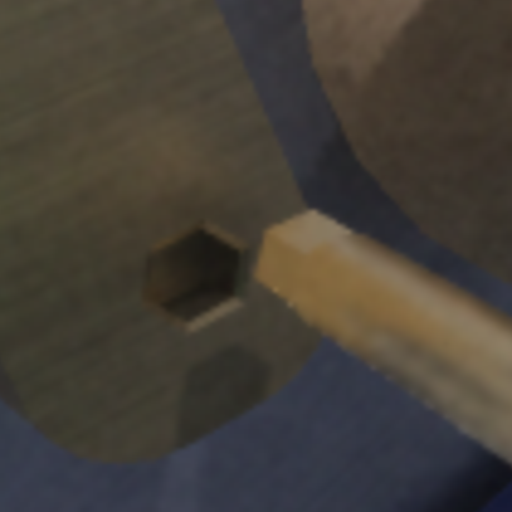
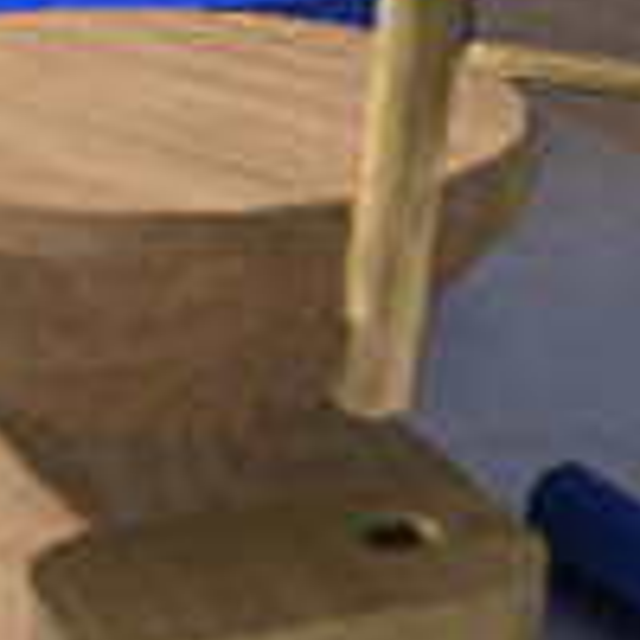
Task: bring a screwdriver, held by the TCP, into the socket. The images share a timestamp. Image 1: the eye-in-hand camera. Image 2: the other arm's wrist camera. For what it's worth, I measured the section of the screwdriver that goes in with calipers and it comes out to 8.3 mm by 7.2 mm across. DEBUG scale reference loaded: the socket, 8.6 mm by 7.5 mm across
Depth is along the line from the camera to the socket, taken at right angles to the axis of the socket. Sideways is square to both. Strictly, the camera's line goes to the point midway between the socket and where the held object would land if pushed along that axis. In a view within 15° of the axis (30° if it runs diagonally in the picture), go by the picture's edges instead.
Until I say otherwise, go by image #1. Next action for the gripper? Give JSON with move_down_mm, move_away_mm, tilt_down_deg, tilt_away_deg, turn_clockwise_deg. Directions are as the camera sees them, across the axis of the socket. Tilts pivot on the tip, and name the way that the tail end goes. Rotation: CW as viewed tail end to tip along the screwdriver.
{"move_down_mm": 5.0, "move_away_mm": -2.7, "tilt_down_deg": -4, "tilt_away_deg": -4, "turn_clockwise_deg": -4}
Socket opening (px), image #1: x=197, y=276
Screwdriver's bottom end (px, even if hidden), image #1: x=299, y=254
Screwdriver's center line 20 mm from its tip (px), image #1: x=391, y=312
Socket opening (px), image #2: x=392, y=531
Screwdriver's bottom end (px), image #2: x=367, y=404
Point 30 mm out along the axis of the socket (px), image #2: x=402, y=256
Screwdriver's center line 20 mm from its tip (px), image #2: x=392, y=220
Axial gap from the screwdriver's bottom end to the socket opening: 12.1 mm
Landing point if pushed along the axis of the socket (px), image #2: x=364, y=510
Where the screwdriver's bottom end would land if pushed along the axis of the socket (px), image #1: x=253, y=237
